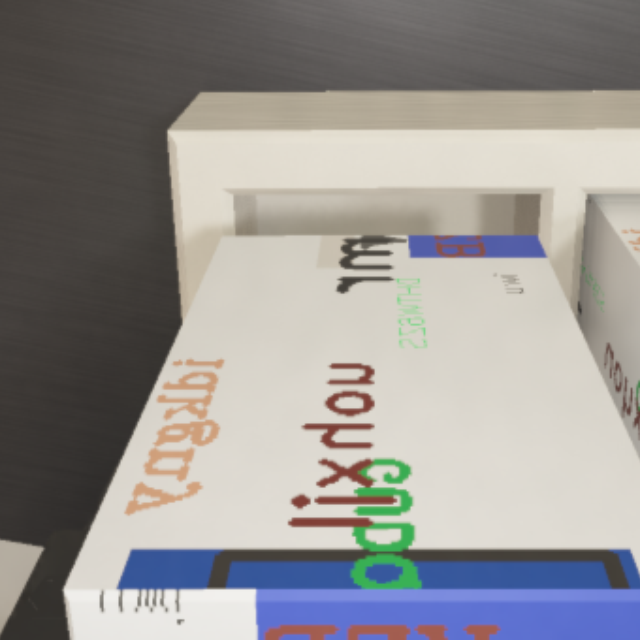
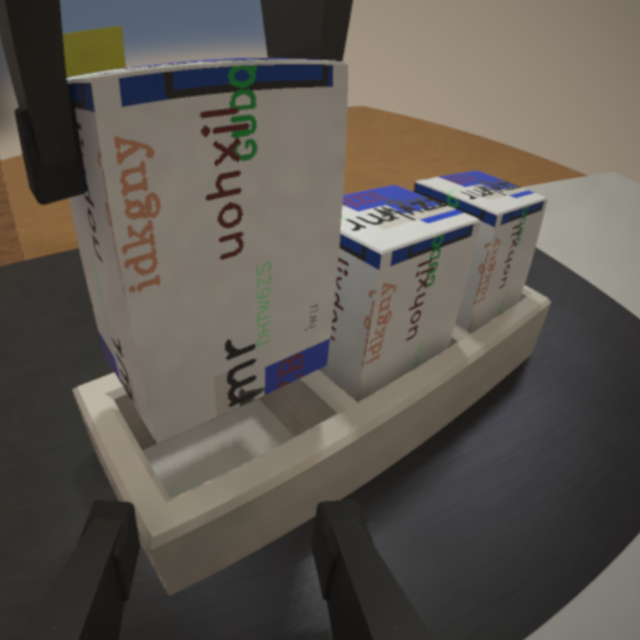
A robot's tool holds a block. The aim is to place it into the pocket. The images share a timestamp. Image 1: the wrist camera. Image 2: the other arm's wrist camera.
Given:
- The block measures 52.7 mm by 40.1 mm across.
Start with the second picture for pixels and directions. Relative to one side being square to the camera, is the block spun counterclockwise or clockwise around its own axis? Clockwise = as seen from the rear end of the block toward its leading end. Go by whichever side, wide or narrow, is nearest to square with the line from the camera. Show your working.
Across its leading end, its midline runs from (130, 395) to (283, 333)
Square to the camera, that would run from (124, 369) to (299, 355)
So it's rolled about 26° counterclockwise
So: counterclockwise
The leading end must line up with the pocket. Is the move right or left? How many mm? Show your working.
Leading end at (212, 362), pocket at (221, 403)
Gap along the axis ≈ 15.9 mm
Pushed straight in, it lands at (215, 401)
Its miss has a component of 6.1 px left
Scale that way ≈ 3.2 px/mm
Offset = 6.1 / 3.2 = 1.9 mm
So: right, 1.9 mm
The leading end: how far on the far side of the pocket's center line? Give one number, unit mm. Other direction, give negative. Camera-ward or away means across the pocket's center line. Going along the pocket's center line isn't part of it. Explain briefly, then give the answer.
The second picture: leading end at (212, 362), pocket at (221, 403)
The first picture: leading end at (379, 340), pocket at (387, 308)
Let g be the gap along the axis, d the offset away from the second picture's camera, and s the offset to the right in the second picture
s ≈ -1.9 mm
In the second picture it looks 11.8 mm out along the axis: 0.71 g + 0.71 d + 0.01 s = 11.8
In the first picture it looks 5.6 mm out along the axis: 0.44 g - 0.79 d + 0.42 s = 5.6
Solving: g = 15.9 mm, d = 0.8 mm
So: 0.8
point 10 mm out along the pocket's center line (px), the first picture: (387, 332)
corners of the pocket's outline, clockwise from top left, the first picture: (231, 198), (542, 197), (530, 409), (243, 409)
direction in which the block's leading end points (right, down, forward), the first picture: [0.00, -0.32, 0.95]
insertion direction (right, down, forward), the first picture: [0.00, -0.32, 0.95]
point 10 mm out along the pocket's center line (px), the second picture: (219, 379)
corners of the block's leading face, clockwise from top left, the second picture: (108, 358), (250, 305), (323, 366), (158, 442)
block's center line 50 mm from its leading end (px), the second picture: (198, 195)
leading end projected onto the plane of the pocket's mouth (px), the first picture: (379, 300)
